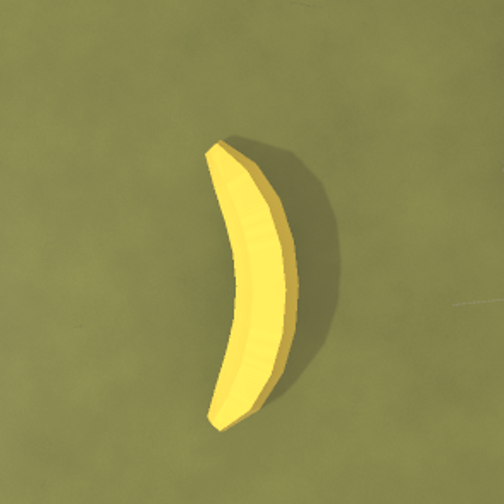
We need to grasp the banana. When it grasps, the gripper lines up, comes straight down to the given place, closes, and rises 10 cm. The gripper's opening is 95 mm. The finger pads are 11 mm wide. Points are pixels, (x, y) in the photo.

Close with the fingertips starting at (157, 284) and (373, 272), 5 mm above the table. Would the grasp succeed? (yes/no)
yes
